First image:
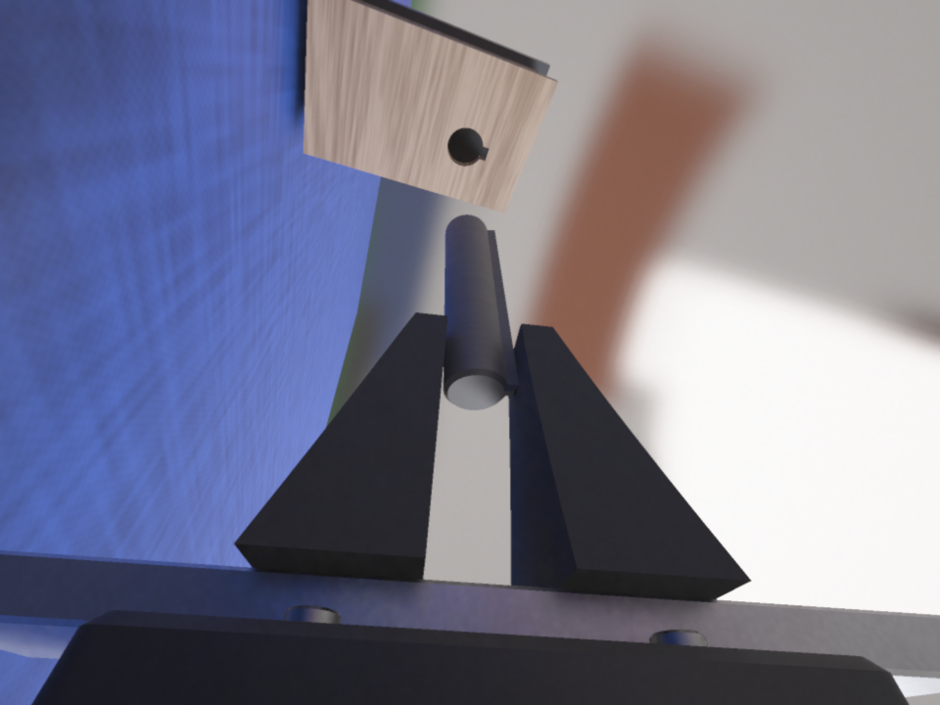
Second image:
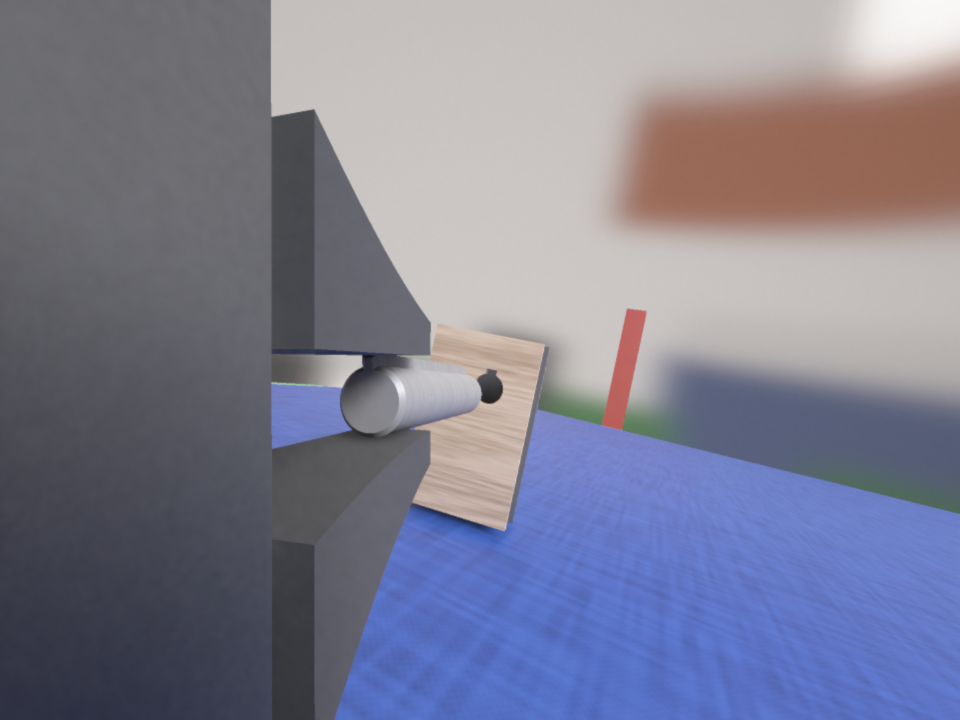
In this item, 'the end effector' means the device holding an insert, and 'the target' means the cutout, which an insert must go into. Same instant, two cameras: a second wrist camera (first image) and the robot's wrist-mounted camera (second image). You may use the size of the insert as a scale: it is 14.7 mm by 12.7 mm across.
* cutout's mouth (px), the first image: (465, 147)
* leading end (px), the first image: (466, 233)
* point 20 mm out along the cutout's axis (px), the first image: (466, 167)
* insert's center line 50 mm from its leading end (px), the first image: (473, 352)
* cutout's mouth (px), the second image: (487, 388)
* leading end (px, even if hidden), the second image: (462, 393)
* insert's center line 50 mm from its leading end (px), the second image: (396, 399)
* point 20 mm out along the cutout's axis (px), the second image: (478, 389)
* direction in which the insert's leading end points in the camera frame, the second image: [0.23, 0.05, 0.97]
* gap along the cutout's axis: 59.8 mm
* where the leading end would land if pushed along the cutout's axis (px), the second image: (496, 391)
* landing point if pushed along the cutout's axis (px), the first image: (461, 157)

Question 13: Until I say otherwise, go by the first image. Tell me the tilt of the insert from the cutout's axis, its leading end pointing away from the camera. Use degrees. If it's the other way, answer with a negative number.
0

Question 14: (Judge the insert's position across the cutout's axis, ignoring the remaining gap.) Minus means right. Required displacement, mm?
-1.6 mm

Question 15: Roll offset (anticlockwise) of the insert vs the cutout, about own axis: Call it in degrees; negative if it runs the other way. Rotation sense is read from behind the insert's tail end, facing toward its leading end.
16

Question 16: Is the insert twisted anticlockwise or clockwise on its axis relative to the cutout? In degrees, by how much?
anticlockwise, 16 deg

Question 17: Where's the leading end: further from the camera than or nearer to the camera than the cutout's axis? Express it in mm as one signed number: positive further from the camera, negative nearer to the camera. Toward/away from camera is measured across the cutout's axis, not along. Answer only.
3.8

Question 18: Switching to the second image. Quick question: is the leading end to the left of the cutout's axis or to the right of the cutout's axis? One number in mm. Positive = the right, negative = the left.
4.0

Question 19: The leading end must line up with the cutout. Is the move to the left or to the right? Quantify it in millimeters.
left, 4.0 mm

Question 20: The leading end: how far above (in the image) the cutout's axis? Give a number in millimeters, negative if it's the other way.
-1.0
